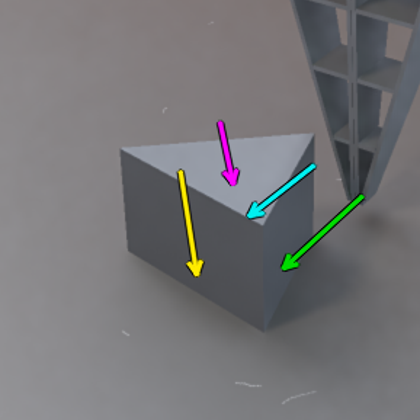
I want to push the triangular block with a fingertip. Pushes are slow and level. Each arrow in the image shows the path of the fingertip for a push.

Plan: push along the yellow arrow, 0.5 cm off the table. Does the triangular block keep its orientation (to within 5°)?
No
